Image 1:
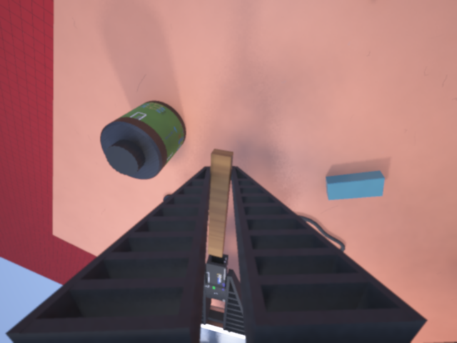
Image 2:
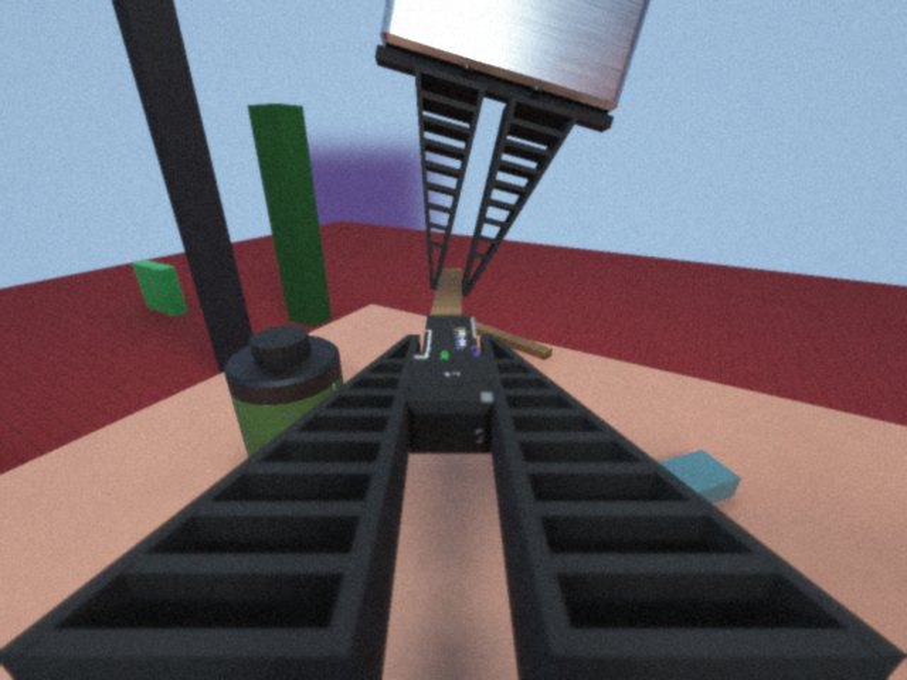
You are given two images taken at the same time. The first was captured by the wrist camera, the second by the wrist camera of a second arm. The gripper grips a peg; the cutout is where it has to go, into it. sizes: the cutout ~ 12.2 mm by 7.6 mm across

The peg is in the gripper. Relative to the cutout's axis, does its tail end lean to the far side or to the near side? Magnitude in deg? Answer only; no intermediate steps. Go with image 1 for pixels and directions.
far side, 3°
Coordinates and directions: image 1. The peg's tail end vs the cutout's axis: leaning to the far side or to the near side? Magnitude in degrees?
far side, 3°
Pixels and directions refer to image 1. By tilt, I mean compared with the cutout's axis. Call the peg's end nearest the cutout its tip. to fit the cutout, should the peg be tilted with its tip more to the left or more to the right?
right
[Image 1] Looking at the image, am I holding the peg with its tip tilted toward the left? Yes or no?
Yes
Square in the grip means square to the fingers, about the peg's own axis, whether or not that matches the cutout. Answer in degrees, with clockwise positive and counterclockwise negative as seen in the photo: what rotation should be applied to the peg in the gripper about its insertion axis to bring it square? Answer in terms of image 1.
-15°
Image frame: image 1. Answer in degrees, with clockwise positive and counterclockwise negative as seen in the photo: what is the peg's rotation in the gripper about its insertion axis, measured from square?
+15°
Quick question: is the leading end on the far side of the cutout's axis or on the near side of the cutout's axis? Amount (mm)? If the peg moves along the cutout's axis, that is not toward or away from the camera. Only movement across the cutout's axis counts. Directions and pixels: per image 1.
far side, 1.1 mm
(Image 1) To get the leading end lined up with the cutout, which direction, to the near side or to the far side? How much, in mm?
near side, 1.1 mm
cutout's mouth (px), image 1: (217, 259)
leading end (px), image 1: (215, 251)
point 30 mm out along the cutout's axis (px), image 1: (217, 236)
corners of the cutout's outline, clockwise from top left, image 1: (211, 253), (225, 256), (223, 264), (209, 261)
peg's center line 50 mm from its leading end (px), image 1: (218, 205)
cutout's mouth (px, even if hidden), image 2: (450, 330)
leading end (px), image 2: (446, 323)
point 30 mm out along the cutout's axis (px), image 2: (450, 303)
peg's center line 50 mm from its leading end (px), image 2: (449, 291)
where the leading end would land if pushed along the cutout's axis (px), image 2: (445, 332)
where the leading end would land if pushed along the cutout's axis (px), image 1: (215, 257)
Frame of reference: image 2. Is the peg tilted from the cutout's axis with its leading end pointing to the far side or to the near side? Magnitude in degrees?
near side, 4°
